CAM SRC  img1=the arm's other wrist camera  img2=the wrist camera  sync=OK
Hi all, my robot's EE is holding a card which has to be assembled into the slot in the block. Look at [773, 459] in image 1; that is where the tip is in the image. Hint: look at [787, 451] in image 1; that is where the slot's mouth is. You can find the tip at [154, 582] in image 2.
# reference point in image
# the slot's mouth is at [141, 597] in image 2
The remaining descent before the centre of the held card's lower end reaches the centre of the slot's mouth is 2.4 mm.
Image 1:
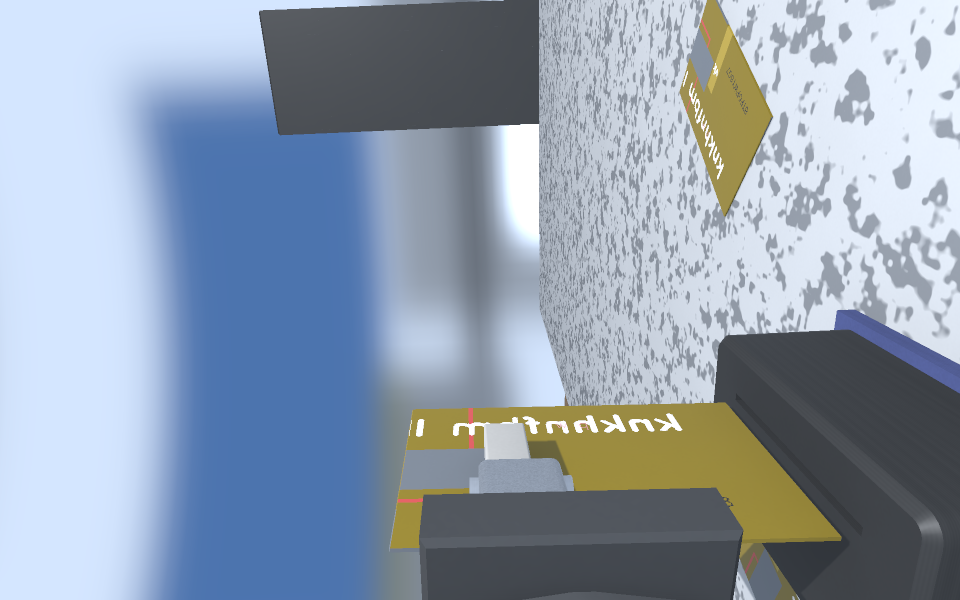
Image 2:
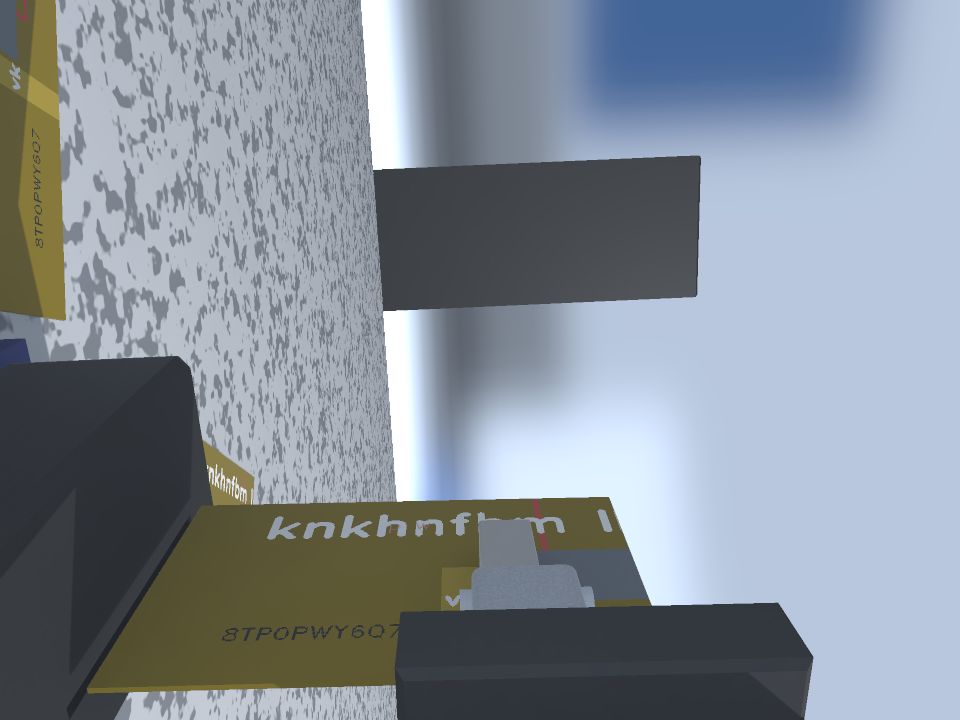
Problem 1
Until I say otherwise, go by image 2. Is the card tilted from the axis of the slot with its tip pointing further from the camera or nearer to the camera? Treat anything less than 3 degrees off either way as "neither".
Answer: neither
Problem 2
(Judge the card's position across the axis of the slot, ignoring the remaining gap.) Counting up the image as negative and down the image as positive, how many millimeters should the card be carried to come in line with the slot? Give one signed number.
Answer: +2.6 mm
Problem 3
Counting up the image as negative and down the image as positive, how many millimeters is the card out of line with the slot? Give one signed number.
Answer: -2.6 mm
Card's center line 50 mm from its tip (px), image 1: [559, 464]
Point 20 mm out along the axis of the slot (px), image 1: [700, 456]
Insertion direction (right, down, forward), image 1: [1.00, -0.05, 0.01]
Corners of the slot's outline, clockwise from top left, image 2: [189, 515], [191, 523], [70, 718], [67, 706]
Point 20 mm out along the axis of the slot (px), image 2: [254, 592]
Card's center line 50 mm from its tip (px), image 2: [436, 575]
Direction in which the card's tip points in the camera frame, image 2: [-1.00, 0.02, -0.02]
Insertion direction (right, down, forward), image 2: [-1.00, 0.05, -0.01]
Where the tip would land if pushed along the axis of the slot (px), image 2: [140, 582]
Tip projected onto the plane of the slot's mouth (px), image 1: [783, 458]
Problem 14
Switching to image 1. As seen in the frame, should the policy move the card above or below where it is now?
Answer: Above
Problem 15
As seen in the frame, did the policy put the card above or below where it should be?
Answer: Below
